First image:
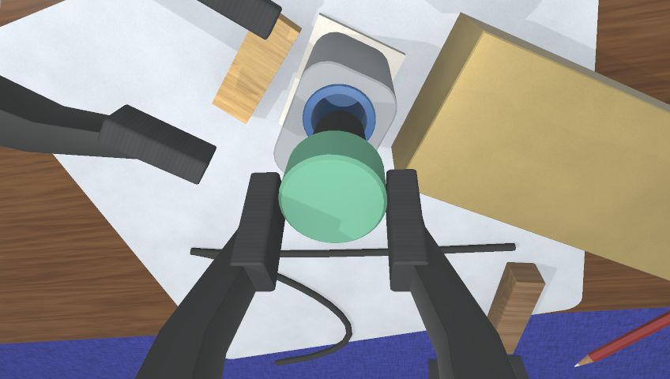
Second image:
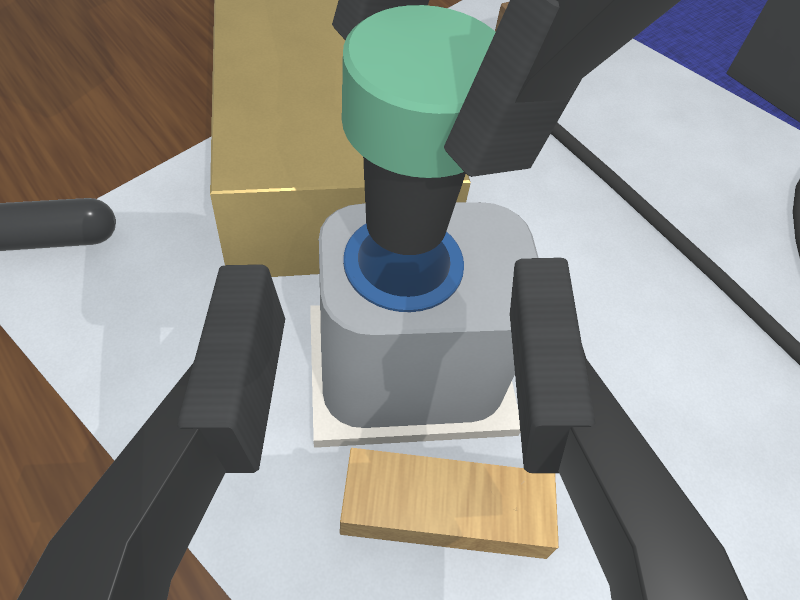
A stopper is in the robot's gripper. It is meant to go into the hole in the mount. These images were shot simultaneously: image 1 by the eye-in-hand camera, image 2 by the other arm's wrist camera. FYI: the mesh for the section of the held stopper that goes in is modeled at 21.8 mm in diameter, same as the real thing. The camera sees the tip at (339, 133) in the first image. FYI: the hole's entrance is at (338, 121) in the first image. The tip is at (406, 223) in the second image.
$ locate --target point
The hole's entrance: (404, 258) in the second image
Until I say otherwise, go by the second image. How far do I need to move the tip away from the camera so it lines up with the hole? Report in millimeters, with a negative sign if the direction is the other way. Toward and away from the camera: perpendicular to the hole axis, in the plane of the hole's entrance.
-0.6
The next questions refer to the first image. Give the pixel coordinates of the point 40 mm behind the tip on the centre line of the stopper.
(333, 194)
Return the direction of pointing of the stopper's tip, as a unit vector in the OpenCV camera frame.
[0.05, -0.56, 0.82]
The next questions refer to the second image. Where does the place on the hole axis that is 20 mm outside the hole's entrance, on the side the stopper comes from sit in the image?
(412, 201)
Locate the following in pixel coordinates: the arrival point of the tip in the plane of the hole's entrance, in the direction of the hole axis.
(401, 256)
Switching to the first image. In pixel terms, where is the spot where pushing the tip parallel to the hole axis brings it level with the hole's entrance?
(341, 120)
